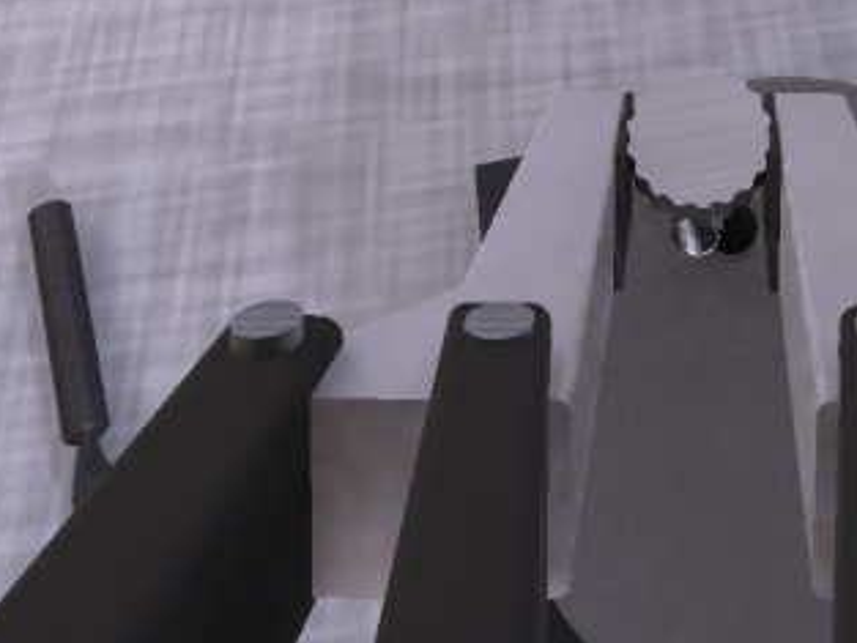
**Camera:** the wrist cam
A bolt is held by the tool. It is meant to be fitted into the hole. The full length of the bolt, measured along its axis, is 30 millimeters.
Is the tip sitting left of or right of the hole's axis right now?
left
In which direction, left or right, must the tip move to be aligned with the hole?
right
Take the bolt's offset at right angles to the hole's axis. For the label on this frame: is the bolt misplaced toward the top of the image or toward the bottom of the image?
Bottom
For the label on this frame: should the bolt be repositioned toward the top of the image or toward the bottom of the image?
Top
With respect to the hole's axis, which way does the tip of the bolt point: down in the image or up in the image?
down
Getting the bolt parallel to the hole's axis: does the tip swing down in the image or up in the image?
up
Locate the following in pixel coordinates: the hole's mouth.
(731, 224)
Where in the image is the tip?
(695, 231)
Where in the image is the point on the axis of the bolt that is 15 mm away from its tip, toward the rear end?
(697, 186)
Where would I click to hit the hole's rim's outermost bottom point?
(731, 252)
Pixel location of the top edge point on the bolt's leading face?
(696, 206)
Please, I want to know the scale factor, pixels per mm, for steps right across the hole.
8.5
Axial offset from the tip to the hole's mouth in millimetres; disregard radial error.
Unclear from nearly end-on: probably 0 to 10 mm. A look from the side would help.
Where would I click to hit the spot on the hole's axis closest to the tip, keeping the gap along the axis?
(732, 221)
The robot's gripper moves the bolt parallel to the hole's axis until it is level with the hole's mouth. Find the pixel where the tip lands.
(695, 234)
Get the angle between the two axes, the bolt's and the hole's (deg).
4
